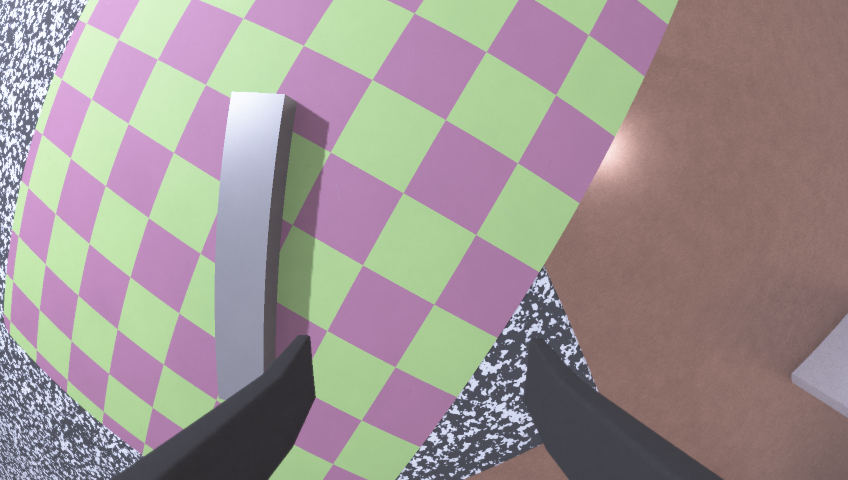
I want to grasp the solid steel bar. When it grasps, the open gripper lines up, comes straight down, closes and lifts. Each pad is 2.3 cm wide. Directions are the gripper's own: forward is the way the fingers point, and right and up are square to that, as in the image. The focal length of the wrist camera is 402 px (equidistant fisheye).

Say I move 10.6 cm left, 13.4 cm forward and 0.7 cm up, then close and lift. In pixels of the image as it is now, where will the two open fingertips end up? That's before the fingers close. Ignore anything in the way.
(214, 256) and (305, 258)

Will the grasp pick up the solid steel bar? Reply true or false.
true

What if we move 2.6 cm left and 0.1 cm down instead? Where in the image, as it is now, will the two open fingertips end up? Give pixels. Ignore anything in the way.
(239, 365) and (444, 376)

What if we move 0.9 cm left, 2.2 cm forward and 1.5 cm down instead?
(306, 377) and (484, 381)

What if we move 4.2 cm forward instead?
(337, 322) and (501, 324)

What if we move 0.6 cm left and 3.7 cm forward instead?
(320, 326) and (487, 329)

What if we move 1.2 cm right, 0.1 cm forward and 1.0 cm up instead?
(348, 339) and (564, 339)

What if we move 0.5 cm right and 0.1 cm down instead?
(327, 370) and (540, 371)
